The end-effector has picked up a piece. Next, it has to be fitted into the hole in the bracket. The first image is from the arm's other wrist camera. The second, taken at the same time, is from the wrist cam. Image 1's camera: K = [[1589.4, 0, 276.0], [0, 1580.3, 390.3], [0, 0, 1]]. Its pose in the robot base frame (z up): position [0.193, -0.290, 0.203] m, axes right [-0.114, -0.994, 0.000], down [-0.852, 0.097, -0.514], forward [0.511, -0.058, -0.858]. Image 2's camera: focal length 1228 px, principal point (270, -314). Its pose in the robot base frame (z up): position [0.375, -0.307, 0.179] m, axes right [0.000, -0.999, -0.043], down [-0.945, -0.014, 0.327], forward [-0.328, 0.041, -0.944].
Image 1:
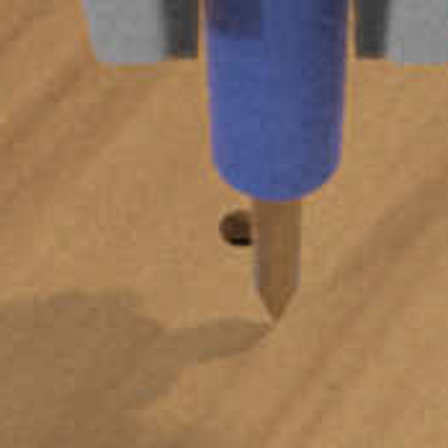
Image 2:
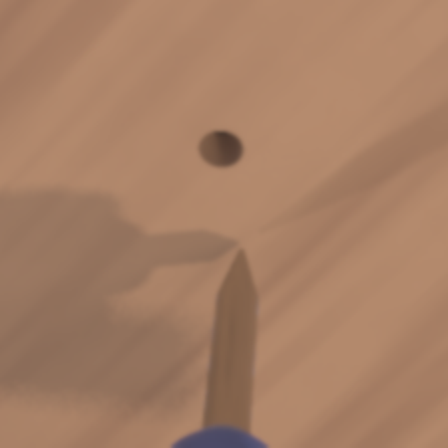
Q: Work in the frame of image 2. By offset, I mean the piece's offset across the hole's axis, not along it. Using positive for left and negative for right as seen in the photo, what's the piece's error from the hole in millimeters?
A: -3 mm

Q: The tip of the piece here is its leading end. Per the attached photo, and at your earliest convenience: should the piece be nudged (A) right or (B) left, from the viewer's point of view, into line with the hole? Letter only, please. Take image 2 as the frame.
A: B

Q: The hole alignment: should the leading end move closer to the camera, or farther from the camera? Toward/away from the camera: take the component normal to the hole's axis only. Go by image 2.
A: closer

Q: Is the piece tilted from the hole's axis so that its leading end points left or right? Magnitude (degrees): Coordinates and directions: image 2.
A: 0 deg

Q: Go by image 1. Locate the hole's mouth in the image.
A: (241, 228)

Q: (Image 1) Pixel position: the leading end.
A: (276, 319)

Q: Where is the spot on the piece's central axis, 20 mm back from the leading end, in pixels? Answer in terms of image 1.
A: (276, 189)

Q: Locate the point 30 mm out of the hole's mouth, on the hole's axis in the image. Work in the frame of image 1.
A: (234, 13)

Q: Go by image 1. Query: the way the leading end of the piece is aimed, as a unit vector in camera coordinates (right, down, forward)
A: [0.00, 0.51, 0.86]

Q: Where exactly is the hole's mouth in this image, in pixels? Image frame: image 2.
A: (221, 149)

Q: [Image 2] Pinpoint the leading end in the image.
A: (241, 250)

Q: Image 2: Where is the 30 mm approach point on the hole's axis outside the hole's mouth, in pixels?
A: (190, 405)

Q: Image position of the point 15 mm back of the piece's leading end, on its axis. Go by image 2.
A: (231, 372)

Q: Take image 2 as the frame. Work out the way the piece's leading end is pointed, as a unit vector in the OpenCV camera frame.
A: [0.04, -0.33, 0.94]

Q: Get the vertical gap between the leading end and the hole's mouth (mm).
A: 1

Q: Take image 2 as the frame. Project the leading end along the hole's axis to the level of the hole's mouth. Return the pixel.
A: (242, 242)

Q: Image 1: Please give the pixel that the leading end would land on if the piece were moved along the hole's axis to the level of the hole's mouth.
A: (276, 326)
